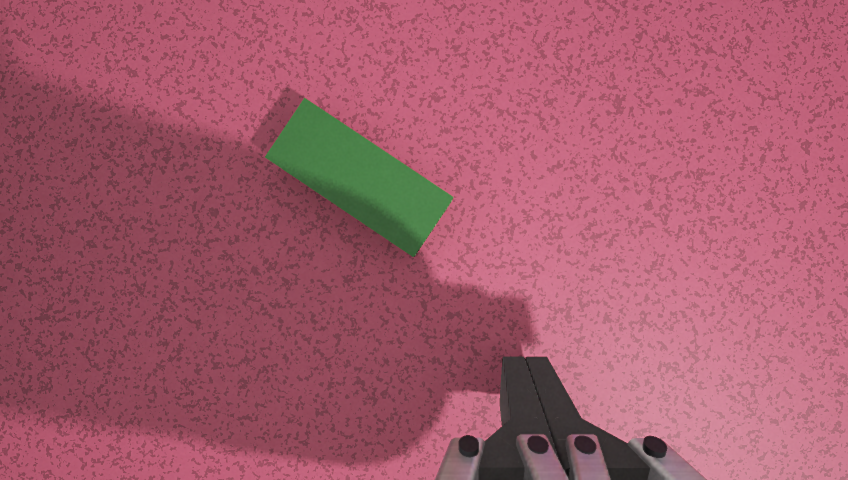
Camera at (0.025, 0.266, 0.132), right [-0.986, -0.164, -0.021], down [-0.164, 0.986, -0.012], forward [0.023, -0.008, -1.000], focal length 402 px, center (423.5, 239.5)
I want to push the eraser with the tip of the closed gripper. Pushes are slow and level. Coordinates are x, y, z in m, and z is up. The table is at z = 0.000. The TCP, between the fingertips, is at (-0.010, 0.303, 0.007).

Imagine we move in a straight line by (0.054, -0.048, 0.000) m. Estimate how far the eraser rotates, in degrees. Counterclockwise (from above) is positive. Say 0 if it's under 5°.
0

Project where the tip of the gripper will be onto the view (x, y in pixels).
(377, 199)

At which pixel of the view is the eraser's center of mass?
(362, 180)

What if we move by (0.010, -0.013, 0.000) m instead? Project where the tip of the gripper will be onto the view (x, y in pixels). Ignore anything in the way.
(498, 335)

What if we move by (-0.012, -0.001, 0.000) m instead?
(562, 385)

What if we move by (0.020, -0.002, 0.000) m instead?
(461, 363)

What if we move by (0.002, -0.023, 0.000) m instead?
(527, 306)

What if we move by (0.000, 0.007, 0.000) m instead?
(519, 402)

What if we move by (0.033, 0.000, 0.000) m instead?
(416, 362)
